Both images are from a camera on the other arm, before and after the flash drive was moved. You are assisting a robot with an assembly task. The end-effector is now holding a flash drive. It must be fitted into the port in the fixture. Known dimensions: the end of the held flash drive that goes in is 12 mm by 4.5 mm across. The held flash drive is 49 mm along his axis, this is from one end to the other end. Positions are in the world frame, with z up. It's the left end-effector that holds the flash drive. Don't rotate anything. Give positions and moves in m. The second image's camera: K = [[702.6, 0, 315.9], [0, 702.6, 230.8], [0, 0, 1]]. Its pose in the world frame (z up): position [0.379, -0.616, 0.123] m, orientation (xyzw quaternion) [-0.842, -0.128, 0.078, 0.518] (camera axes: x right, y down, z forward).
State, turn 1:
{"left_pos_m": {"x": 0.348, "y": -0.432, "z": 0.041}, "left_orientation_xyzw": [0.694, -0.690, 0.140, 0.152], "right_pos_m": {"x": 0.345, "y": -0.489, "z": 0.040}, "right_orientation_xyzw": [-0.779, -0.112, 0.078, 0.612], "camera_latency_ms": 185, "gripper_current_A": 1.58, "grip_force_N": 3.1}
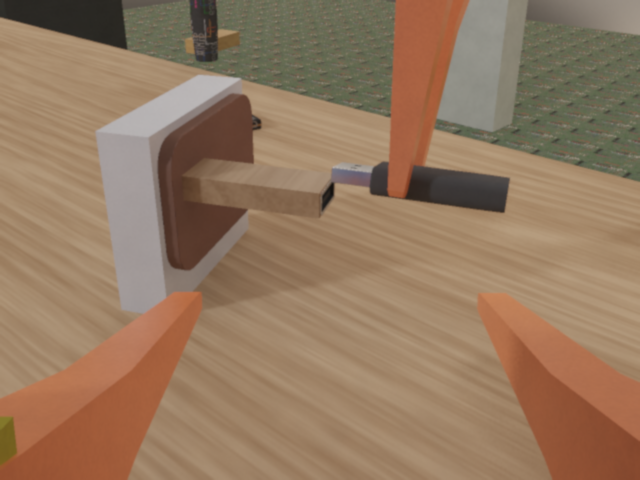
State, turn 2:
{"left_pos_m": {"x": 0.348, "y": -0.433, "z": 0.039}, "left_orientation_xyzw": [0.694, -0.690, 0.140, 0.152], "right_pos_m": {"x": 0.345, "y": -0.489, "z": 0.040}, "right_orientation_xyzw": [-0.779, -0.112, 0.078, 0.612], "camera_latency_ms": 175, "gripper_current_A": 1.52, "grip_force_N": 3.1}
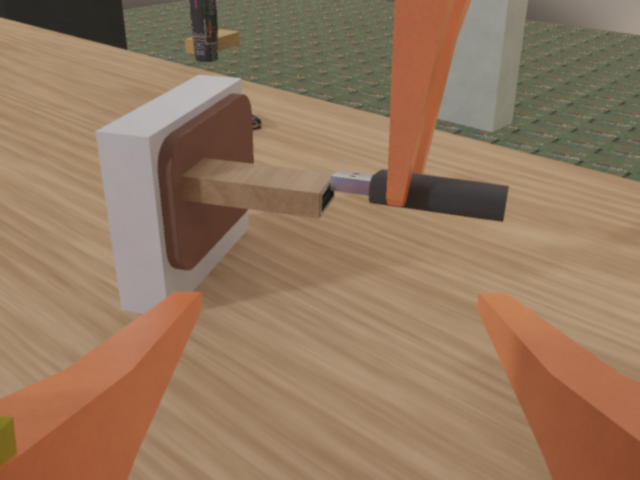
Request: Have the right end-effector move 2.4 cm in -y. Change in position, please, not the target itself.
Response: {"x": 0.000, "y": -0.024, "z": 0.000}
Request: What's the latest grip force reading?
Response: 3.1 N
